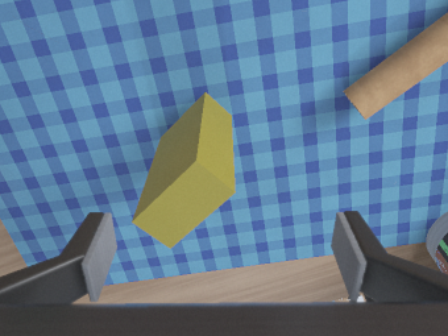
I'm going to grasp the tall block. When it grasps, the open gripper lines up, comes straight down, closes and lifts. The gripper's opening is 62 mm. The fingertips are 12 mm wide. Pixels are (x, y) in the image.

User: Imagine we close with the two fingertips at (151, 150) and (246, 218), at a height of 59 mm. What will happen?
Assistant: It's held firmly, and lifts cleanly.
